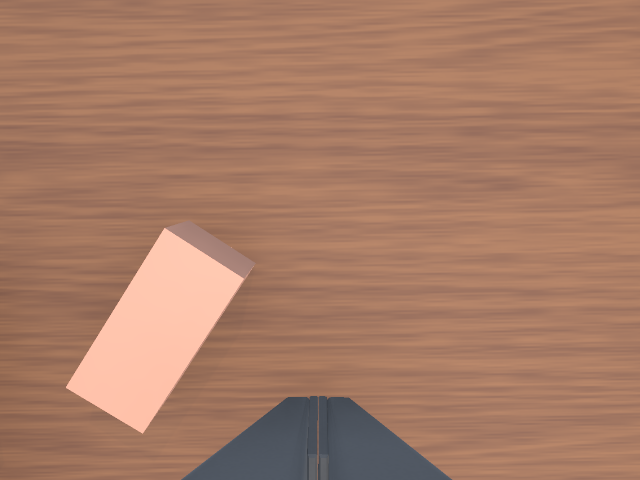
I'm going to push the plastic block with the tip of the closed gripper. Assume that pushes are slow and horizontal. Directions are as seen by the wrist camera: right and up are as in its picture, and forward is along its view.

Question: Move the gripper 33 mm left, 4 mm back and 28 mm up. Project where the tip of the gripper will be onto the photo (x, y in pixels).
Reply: [195, 310]

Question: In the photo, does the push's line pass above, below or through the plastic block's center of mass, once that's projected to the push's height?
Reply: Above it

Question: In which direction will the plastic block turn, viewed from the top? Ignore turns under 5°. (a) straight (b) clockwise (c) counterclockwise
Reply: c
